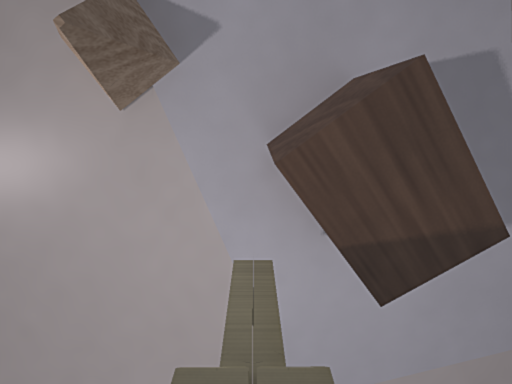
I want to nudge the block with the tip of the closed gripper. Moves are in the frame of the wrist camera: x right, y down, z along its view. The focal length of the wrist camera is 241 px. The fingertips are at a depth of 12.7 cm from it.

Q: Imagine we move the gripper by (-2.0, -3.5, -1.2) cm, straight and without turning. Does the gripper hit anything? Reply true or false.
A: false

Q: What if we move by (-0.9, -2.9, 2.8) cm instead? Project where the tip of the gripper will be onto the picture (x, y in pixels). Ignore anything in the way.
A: (239, 215)

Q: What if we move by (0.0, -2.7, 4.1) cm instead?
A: (253, 216)

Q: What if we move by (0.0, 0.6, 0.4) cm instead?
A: (253, 284)
